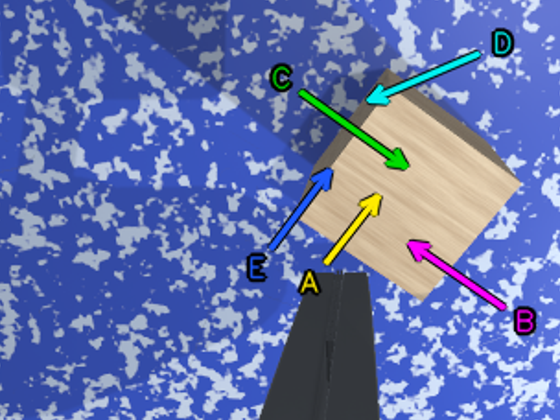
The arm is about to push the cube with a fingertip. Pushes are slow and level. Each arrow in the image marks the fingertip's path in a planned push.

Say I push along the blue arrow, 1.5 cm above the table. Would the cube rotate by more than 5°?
Yes

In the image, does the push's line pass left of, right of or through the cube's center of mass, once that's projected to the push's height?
Left of it

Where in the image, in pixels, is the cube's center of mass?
[402, 173]

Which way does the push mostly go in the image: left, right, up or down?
up
